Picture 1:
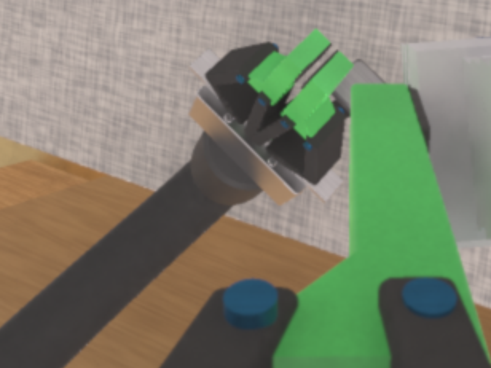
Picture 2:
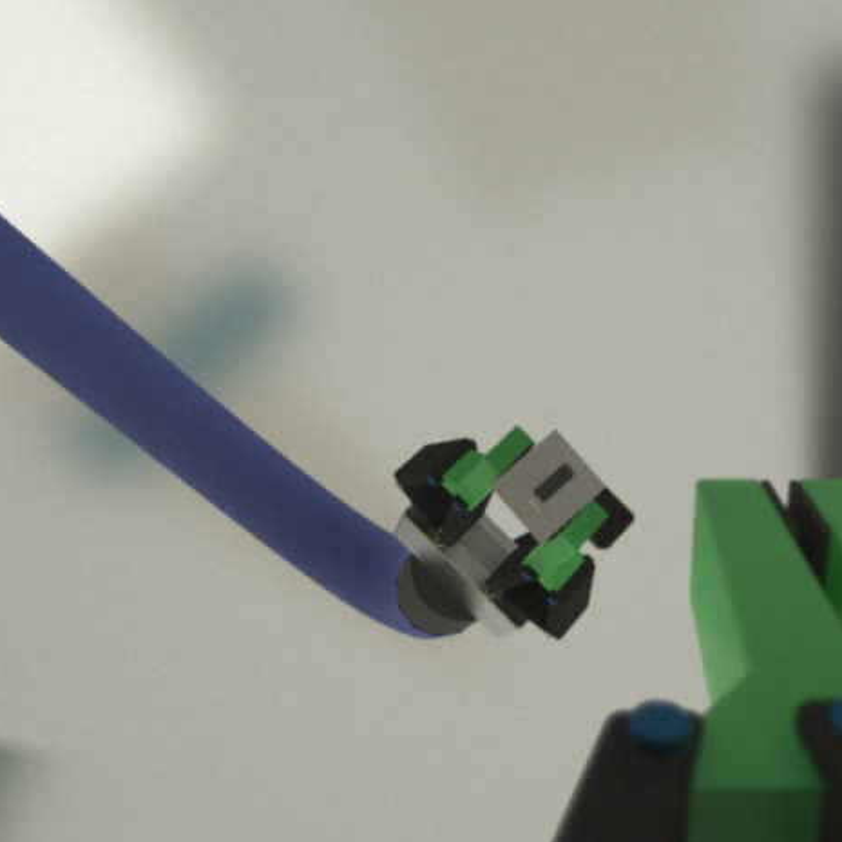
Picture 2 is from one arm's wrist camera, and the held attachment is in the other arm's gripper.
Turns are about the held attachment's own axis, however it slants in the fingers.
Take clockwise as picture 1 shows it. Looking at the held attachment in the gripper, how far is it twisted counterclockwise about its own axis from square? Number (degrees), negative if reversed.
4
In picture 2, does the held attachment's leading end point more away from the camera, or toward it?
Toward
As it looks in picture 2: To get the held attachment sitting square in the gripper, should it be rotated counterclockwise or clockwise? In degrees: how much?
4° counterclockwise
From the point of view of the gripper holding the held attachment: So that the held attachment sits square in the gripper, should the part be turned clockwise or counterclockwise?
Clockwise
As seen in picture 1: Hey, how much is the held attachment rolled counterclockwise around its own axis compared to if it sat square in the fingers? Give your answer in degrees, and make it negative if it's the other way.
4
